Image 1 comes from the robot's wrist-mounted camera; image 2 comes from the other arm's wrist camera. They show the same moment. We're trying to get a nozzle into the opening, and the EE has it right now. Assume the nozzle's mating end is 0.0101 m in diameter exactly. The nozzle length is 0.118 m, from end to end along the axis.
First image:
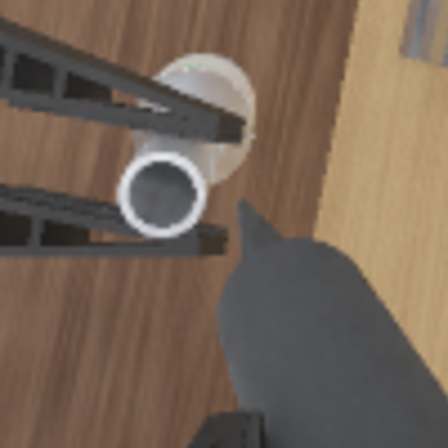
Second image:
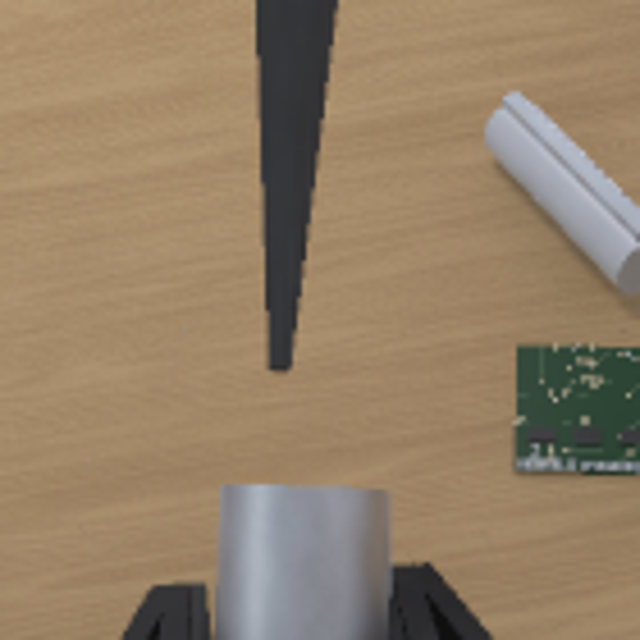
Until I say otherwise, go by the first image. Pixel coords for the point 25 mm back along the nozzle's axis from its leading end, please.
[265, 253]

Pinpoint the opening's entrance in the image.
[162, 194]

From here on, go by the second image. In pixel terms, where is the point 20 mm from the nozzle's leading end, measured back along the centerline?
[289, 162]

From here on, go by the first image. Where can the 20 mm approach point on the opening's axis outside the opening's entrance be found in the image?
[148, 223]

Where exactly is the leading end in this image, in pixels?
[242, 206]

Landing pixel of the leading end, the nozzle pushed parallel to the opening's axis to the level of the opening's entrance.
[245, 191]

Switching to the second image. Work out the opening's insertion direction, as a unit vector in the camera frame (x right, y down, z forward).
[-0.03, 0.98, -0.21]

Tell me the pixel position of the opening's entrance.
[305, 489]

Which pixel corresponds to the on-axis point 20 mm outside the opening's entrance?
[311, 238]

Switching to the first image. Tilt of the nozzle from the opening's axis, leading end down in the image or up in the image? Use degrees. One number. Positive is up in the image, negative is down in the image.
2

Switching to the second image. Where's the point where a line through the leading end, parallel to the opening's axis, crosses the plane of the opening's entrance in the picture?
[276, 493]

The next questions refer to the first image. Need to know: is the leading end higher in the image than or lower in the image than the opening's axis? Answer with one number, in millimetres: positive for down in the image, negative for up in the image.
-0.3

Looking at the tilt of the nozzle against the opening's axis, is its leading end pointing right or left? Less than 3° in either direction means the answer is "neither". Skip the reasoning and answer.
Left

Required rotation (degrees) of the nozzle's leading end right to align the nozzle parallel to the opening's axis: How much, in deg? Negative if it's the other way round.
9

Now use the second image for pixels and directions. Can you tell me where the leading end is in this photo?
[279, 369]

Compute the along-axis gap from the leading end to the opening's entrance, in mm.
10.8
